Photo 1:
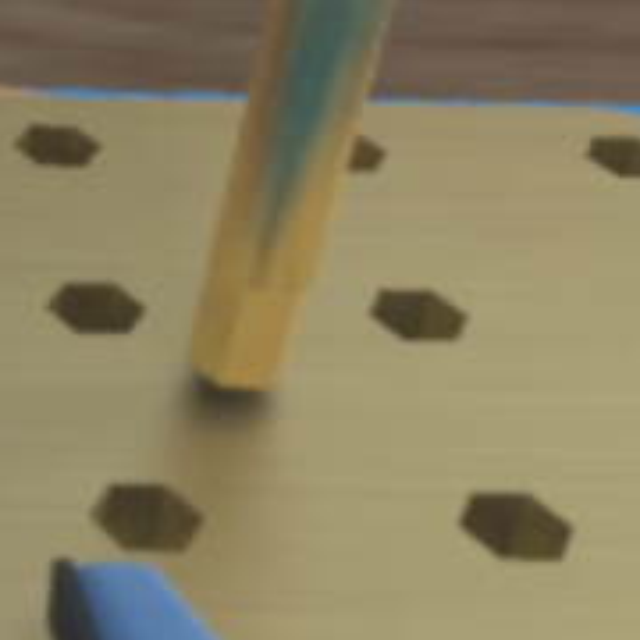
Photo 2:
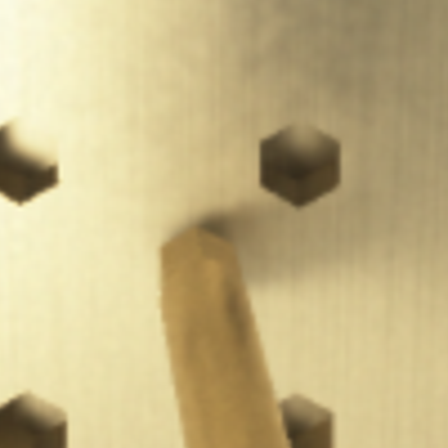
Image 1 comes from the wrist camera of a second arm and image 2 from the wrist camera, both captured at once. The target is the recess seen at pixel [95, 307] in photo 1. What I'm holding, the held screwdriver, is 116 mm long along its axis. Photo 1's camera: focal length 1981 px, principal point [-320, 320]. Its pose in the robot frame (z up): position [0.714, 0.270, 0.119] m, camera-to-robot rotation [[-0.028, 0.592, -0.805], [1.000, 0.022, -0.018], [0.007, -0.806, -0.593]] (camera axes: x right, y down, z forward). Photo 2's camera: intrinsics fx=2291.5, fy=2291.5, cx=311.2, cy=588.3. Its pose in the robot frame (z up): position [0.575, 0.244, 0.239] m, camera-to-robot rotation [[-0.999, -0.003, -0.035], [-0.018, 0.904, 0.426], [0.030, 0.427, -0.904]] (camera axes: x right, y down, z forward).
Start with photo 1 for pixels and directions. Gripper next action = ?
Swing the held screwdriver's back end 3° left and 7° to the near side, pivoting on its tip. Shift the held screwdriver 12.5 mm left and 7.3 mm to the far side. Then push it straight in.
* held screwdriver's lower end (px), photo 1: [233, 368]
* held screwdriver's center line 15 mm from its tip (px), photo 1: [275, 212]
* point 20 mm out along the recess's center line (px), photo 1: [127, 115]
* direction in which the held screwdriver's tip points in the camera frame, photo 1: [-0.08, 0.86, 0.51]
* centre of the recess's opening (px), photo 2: [300, 164]
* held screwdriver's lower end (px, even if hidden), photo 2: [196, 264]
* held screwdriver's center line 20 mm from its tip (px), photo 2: [213, 343]
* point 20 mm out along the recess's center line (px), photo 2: [305, 220]
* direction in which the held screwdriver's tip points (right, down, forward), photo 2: [-0.13, -0.49, 0.86]
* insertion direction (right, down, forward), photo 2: [-0.03, -0.43, 0.90]
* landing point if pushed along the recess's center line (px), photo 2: [196, 260]
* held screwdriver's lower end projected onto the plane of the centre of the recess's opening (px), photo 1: [230, 381]
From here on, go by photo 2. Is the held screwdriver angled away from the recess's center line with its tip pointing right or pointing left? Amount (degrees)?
left, 5°
